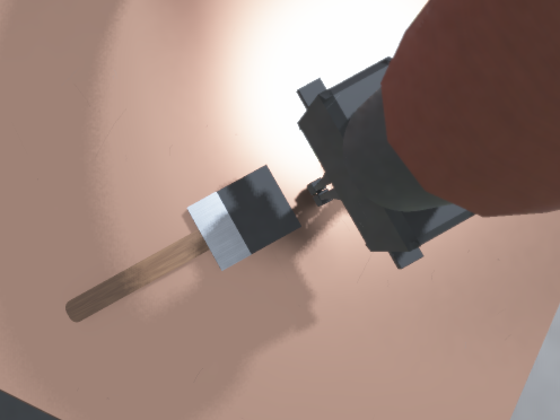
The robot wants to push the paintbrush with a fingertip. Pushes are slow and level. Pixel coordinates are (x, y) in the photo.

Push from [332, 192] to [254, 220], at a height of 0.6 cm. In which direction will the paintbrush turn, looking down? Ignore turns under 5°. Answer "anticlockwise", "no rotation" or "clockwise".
no rotation
